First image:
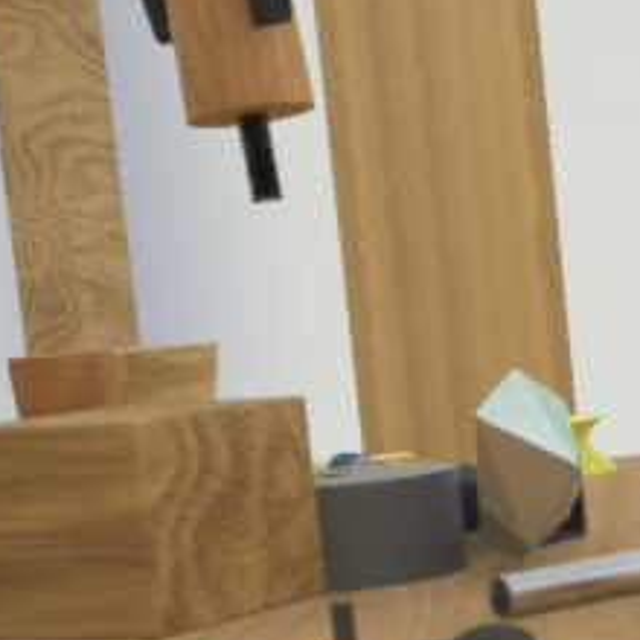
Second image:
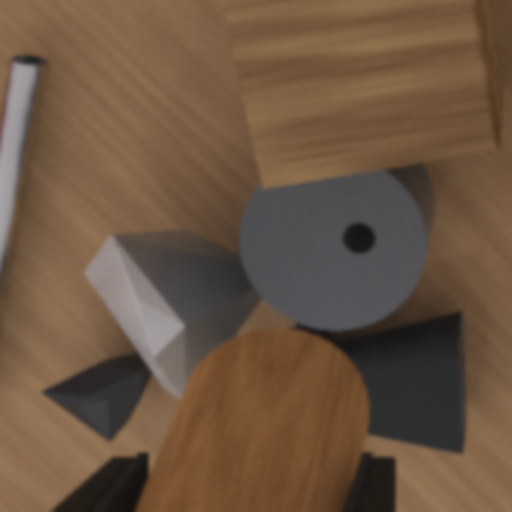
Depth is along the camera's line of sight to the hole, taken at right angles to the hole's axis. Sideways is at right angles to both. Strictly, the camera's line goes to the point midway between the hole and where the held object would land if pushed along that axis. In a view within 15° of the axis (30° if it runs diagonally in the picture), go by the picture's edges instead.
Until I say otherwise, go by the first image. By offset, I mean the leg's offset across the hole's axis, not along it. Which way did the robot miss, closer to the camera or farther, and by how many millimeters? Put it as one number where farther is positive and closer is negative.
-7 mm
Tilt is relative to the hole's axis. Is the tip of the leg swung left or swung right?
It's swung right.
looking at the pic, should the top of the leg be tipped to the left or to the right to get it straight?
right
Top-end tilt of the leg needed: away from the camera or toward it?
The top end needs tilting 4.3° toward the camera.
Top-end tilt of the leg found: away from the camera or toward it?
The top end is tilted 4.3° away from the camera.
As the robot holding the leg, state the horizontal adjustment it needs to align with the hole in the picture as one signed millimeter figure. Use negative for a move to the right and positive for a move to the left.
-8 mm
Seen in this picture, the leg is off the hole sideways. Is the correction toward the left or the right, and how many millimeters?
Toward the right, 8 mm
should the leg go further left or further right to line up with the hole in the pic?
further right
